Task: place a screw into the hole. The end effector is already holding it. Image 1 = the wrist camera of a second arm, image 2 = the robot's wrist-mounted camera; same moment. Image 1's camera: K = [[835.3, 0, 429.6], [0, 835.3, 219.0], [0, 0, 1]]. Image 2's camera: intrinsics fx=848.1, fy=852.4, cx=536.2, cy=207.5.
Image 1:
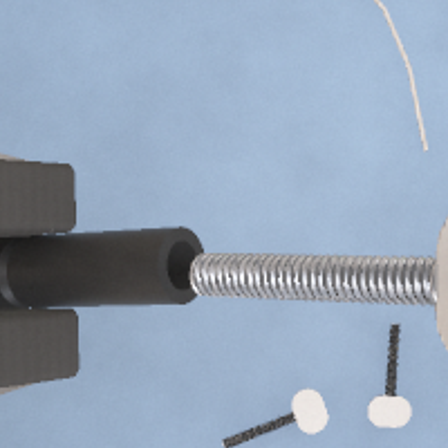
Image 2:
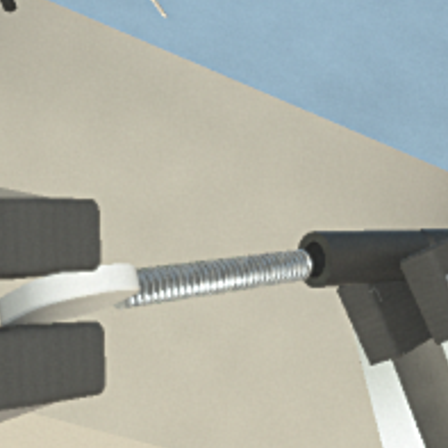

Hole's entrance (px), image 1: (182, 265)
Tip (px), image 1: (202, 274)
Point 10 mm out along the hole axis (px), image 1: (258, 262)
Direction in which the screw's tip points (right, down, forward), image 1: [-0.91, 0.00, 0.41]
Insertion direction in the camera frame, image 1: [-0.94, 0.05, 0.34]
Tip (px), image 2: (301, 264)
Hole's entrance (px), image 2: (313, 259)
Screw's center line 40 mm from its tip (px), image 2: (28, 302)
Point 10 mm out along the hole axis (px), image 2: (258, 262)
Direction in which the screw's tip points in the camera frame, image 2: [0.55, -0.05, 0.83]
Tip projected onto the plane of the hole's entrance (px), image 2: (319, 263)
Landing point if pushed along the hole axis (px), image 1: (177, 275)
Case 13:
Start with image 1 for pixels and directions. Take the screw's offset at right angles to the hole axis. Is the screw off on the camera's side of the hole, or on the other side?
the camera's side
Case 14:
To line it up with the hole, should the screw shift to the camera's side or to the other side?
the other side
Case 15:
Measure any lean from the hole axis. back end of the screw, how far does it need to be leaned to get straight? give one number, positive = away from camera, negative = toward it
+4°
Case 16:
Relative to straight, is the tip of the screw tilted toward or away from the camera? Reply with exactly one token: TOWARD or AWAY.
AWAY
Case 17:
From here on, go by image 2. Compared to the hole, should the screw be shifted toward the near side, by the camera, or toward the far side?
Toward the far side, 1.3 mm.
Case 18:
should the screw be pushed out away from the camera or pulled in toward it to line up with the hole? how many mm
pushed out away from the camera, 1.3 mm
